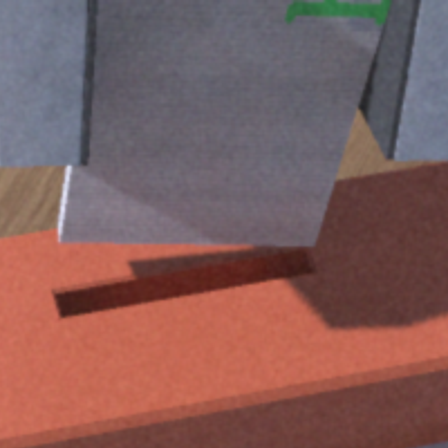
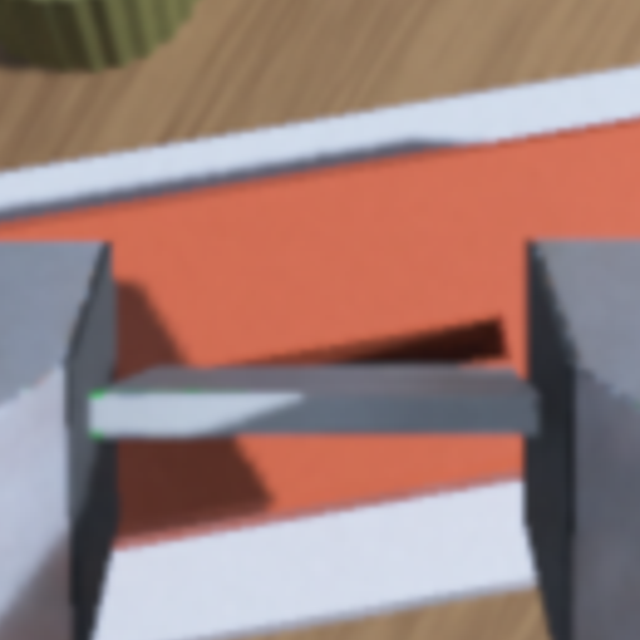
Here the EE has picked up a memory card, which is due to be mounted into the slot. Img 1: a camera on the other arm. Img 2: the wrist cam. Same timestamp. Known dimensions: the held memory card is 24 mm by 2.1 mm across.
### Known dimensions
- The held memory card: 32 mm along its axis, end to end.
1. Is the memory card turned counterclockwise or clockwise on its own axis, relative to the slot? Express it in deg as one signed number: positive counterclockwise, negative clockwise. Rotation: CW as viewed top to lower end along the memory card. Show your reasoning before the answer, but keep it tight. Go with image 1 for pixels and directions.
Across its lower end, its midline runs from (58, 236) to (312, 239)
Matched to the slot, that would run from (62, 252) to (306, 224)
So it's rolled about 10° clockwise
Answer: -10

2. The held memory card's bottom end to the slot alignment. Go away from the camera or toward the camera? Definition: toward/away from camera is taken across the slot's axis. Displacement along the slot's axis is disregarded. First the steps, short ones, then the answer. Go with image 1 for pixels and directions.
Lower end at (186, 238), slot at (185, 281)
Gap along the axis ≈ 4.6 mm
Pushed straight in, it lands at (180, 266)
Its miss has a component of 13.3 px away from the camera
Scale that way ≈ 8.67 px/mm
Offset = 13.3 / 8.67 = 1.5 mm
Answer: toward

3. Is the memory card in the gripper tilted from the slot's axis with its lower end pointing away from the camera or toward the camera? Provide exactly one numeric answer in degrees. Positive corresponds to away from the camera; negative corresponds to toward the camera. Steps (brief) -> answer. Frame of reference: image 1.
Lower end at (186, 238)
20 mm back along its center line: (225, 66)
If it were straight, that would be at (214, 96)
The difference has a component of 33.4 px away from the camera
At about 9.33 px/mm, that's 33.4 / 9.33 = 3.6 mm
Its top leans asin(3.6 / 20) = 10° that way, so its lower end points toward the camera
Answer: -10

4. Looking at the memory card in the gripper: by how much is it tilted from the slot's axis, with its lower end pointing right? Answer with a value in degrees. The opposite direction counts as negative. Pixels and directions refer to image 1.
-1
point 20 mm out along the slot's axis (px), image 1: (212, 147)
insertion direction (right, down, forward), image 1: [0.00, 0.44, 0.90]
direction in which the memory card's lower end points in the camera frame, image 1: [-0.06, 0.58, 0.81]
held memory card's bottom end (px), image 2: (333, 383)
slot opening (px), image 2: (327, 366)
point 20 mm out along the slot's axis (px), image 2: (335, 325)
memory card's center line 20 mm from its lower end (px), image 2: (321, 401)
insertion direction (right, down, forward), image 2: [0.01, 0.28, 0.96]
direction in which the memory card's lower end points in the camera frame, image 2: [0.07, 0.11, 0.99]
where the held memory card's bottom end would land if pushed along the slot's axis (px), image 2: (331, 390)
